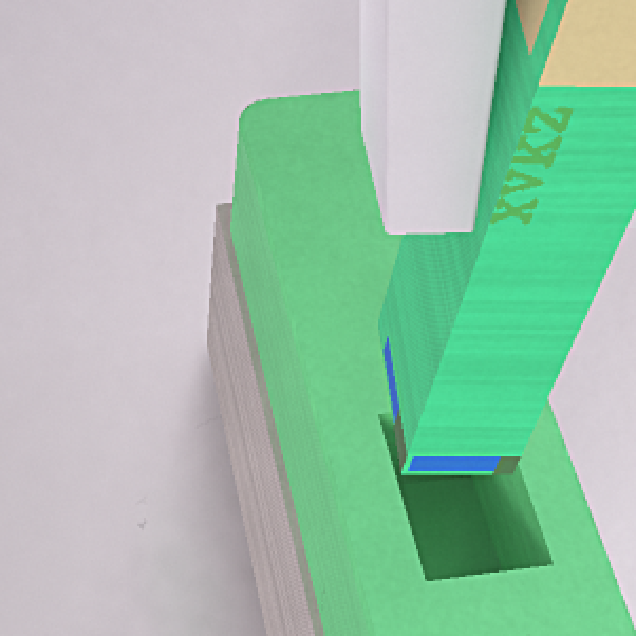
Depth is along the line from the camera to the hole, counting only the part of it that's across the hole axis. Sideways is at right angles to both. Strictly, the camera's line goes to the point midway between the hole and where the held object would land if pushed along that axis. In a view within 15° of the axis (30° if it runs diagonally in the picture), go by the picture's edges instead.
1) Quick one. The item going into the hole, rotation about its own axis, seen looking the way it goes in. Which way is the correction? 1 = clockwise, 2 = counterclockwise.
2
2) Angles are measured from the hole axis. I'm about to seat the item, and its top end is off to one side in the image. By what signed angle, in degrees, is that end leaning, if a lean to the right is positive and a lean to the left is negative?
3°
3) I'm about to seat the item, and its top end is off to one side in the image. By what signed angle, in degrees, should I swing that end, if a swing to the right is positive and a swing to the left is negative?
-3°
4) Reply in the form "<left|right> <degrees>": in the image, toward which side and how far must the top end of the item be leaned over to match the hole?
left 3
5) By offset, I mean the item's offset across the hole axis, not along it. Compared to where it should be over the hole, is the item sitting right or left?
left
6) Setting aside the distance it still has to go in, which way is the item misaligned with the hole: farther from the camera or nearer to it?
Nearer
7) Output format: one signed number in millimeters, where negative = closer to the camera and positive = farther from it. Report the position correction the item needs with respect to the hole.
2.5
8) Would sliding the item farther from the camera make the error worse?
No
